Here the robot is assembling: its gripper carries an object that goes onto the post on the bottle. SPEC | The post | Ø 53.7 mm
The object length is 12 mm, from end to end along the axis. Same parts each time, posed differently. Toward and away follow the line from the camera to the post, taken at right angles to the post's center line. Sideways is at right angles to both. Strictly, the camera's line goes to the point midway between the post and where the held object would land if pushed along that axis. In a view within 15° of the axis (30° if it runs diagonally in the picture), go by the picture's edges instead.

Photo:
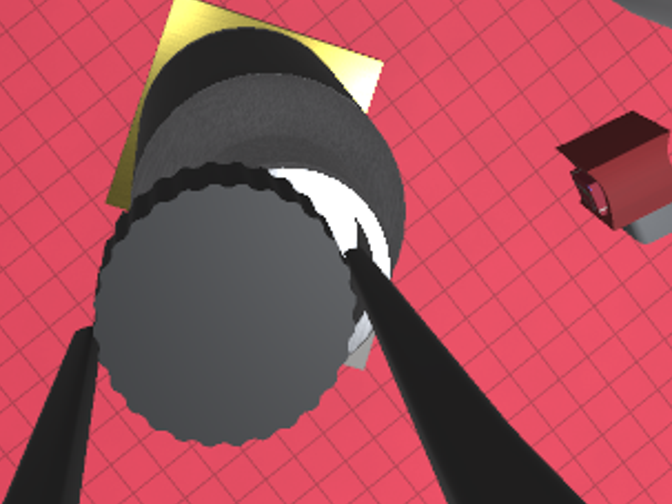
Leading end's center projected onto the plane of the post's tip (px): (221, 282)

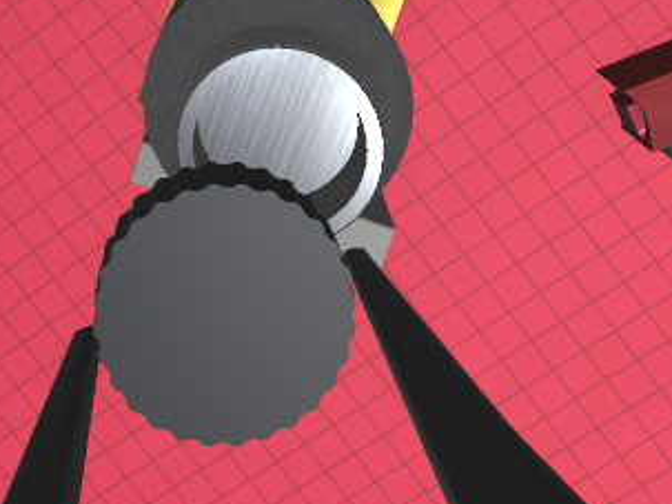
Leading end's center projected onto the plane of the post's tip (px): (223, 257)

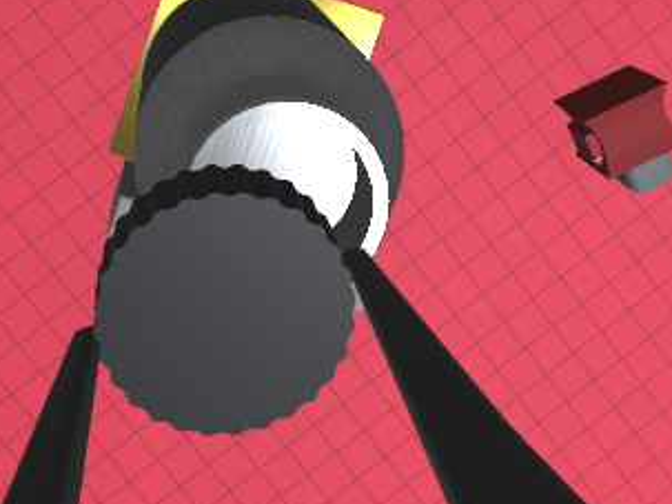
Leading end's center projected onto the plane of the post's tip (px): (219, 268)

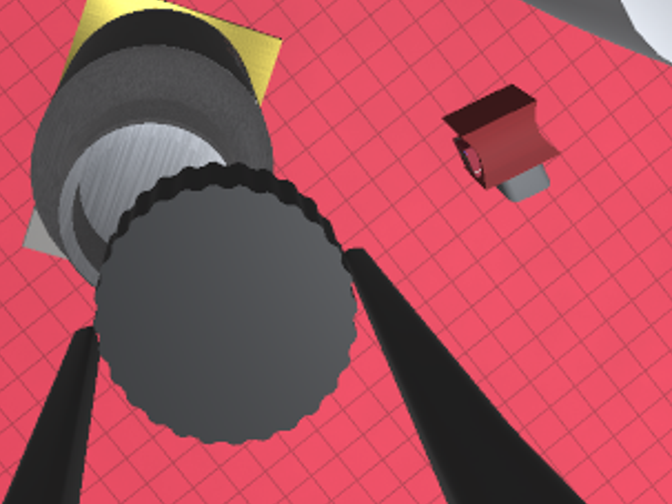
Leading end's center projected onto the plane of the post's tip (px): (216, 220)

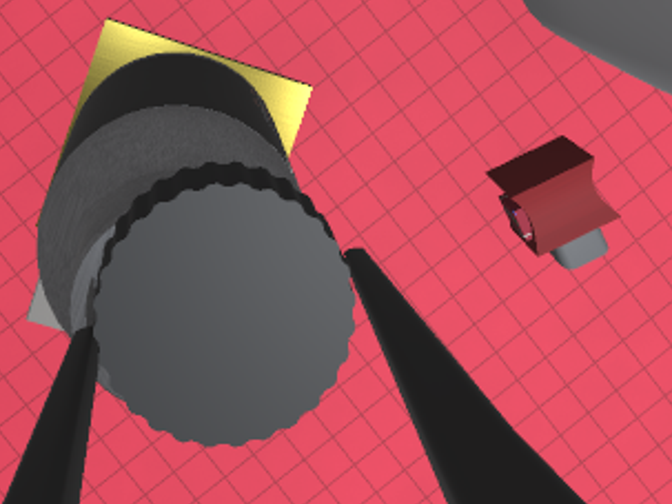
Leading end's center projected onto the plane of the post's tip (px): (220, 275)

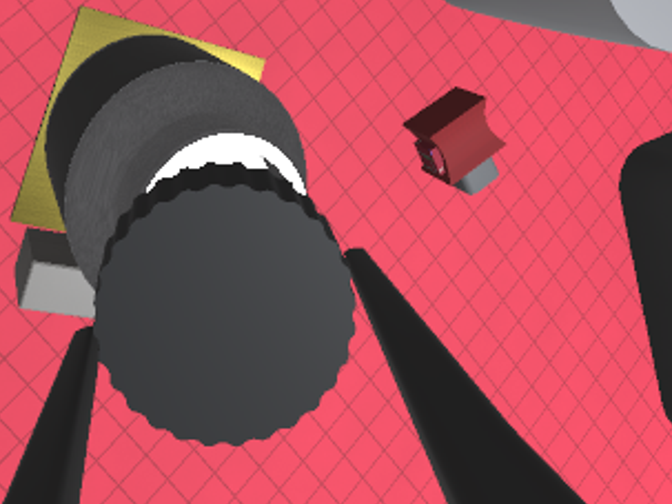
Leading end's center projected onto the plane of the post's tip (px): (195, 246)

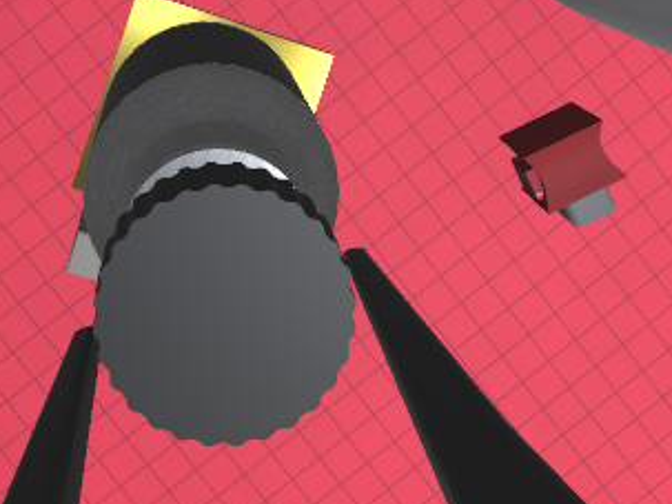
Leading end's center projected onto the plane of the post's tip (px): (217, 244)

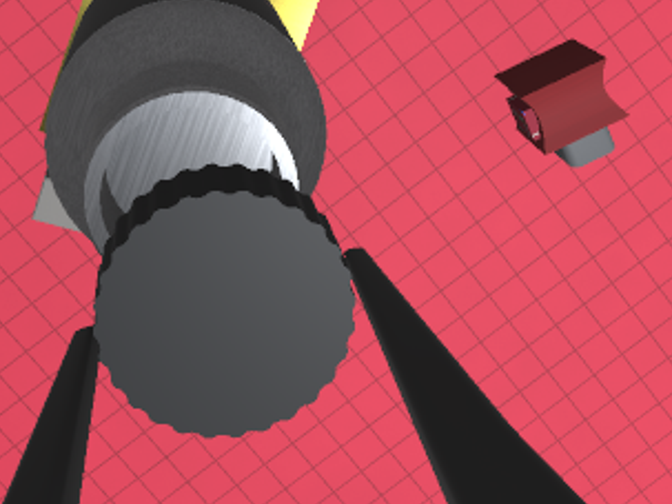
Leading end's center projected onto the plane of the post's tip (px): (221, 280)
